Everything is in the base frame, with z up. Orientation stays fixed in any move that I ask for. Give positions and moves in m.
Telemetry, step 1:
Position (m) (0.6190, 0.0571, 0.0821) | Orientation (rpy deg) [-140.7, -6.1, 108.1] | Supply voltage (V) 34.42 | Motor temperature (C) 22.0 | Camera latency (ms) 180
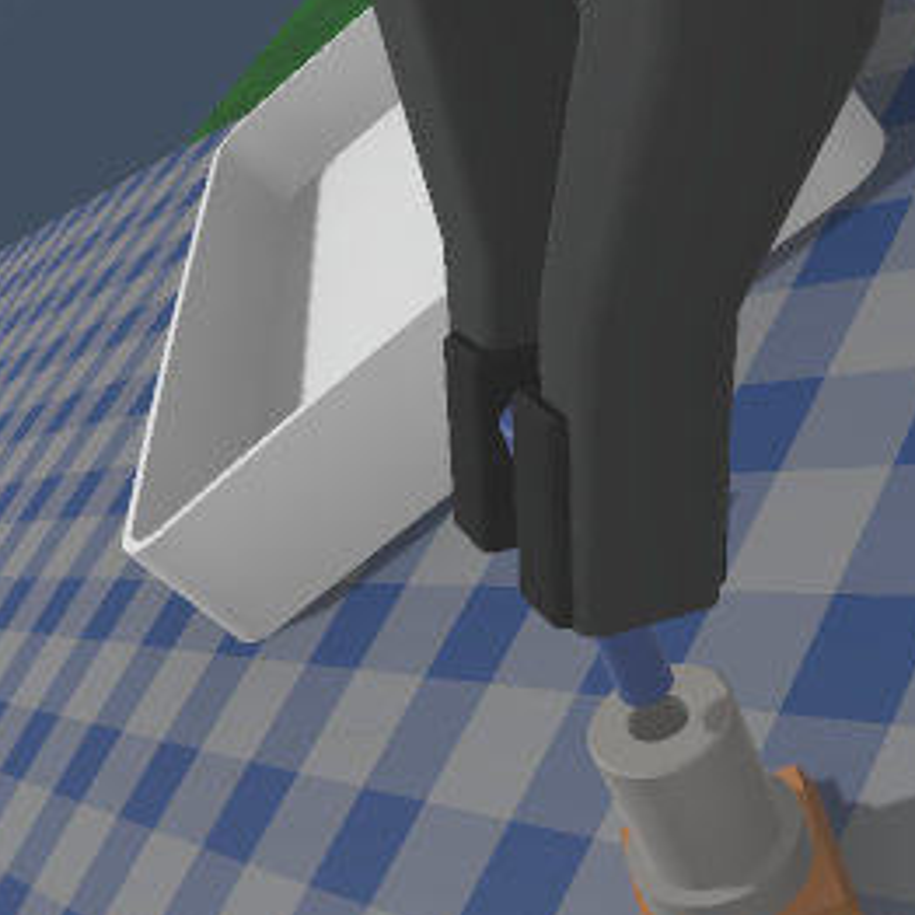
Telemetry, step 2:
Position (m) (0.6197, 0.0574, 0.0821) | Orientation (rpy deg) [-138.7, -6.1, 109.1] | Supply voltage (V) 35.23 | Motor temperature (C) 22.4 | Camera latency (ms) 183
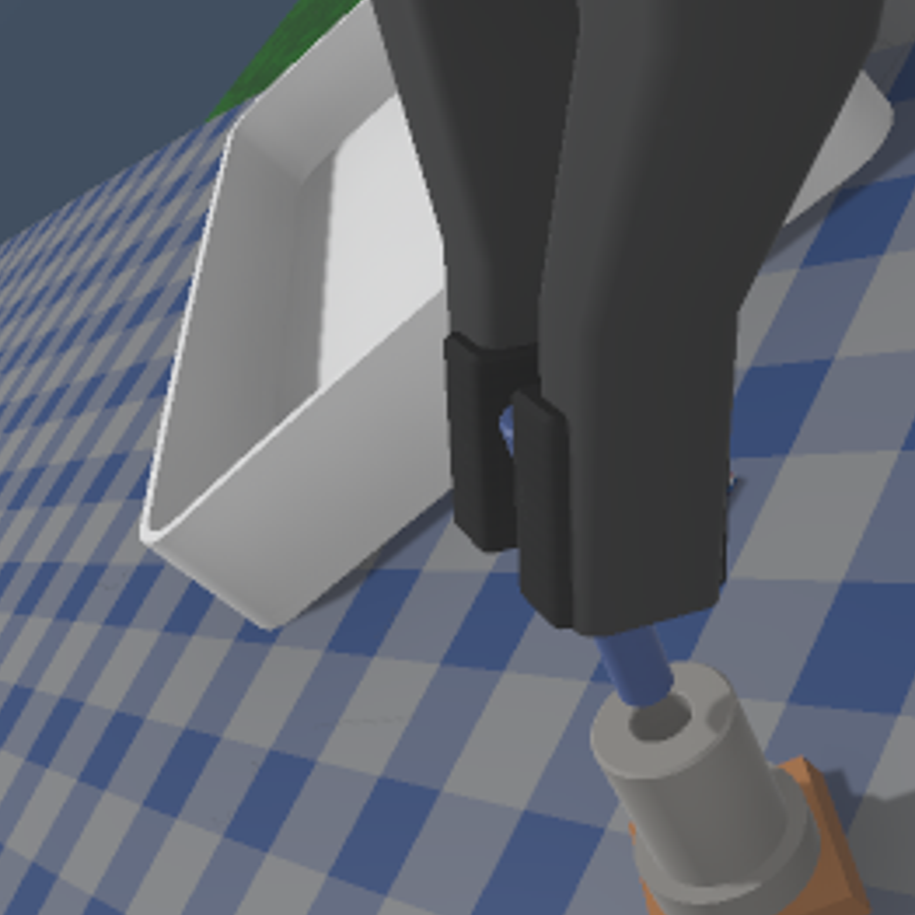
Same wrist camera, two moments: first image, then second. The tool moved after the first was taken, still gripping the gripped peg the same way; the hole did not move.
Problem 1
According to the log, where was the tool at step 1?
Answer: (0.6190, 0.0571, 0.0821)
